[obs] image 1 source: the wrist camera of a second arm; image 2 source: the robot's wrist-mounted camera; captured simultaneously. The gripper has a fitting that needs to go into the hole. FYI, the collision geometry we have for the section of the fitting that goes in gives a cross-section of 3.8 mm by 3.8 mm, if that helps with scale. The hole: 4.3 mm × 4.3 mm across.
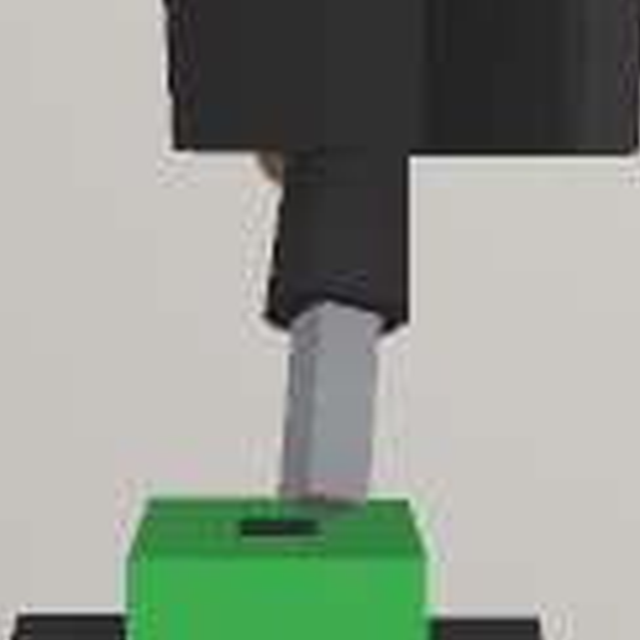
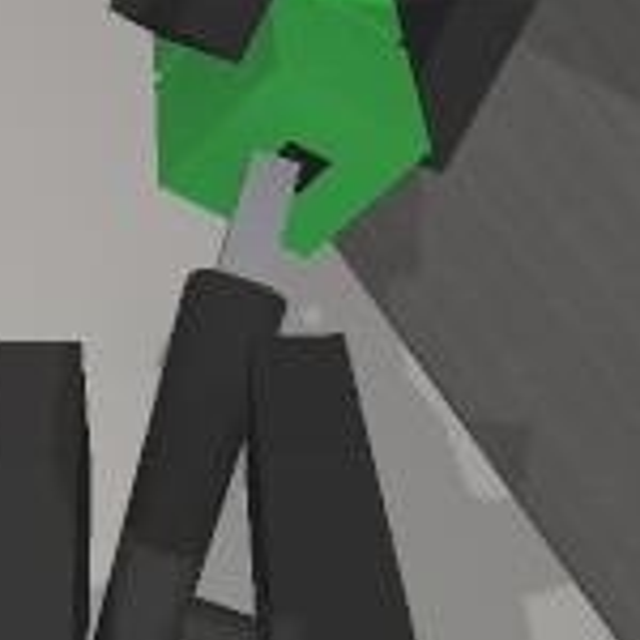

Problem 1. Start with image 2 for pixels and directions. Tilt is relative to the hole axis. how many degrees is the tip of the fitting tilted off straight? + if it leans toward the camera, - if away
+17°
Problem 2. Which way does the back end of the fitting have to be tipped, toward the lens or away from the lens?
Toward the lens
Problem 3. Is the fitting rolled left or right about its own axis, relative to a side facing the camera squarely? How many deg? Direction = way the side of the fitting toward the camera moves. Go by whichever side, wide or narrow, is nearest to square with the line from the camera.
Hard to tell from this view: probably between 1° right and 31° right. A closer look or another angle would help.
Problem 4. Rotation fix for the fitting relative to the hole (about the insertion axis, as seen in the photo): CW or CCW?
CW
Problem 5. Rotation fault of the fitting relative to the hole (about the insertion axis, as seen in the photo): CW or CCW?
CCW
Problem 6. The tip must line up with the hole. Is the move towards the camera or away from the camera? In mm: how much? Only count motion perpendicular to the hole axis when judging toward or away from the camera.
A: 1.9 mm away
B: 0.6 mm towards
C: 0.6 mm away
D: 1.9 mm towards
A
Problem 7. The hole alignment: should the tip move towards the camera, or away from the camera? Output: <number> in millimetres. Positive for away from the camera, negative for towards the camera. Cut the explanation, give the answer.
+1.9
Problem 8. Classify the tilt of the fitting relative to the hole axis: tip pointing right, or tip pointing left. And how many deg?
21° right
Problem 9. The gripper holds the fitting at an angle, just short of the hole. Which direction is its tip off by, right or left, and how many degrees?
Right, 21 degrees
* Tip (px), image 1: (323, 504)
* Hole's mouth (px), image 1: (277, 526)
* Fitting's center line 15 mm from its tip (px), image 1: (340, 256)
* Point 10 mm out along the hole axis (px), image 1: (278, 347)
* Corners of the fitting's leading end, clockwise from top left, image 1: (277, 505), (308, 491), (369, 504), (337, 517)
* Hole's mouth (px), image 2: (294, 167)
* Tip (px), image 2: (272, 165)
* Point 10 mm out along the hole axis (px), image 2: (308, 264)
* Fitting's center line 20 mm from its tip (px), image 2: (201, 411)
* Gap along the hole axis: 1.3 mm
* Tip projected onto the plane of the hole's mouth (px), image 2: (271, 153)
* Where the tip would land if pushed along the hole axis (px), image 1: (322, 527)
